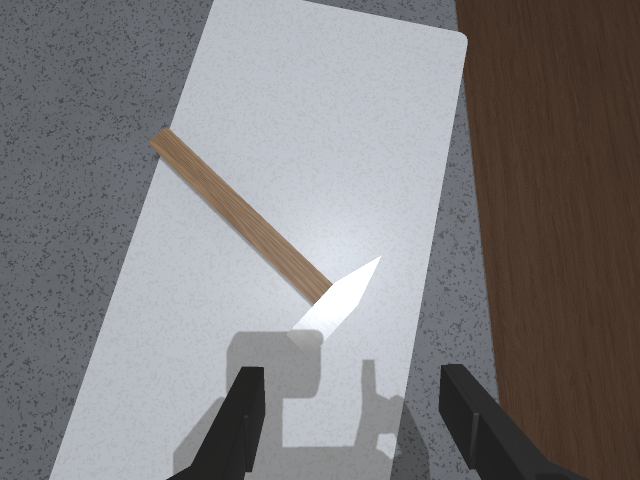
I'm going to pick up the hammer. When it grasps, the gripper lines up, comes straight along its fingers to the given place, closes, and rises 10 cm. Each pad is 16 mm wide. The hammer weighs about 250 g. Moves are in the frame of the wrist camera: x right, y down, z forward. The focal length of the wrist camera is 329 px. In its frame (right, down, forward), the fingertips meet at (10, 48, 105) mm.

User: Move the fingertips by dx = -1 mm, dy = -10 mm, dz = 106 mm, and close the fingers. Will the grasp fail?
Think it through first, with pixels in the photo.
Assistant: Open fingertips: (291, 299) and (378, 298)
Their height above the table: 27 mm
Way in: clear.
Between the pads: nothing. They close 4 mm short of it.
Answer: Yes

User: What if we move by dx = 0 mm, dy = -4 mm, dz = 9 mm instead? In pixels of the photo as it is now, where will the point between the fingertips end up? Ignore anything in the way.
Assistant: (349, 365)

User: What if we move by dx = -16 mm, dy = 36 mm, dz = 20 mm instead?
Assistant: (305, 459)

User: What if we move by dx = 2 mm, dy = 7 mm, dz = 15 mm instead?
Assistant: (354, 389)

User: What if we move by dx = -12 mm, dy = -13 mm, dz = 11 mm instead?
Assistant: (314, 338)

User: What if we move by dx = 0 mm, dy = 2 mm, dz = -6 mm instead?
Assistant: (354, 406)

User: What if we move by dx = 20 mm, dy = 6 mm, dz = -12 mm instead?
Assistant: (427, 430)

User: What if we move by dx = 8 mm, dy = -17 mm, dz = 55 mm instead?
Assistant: (356, 302)
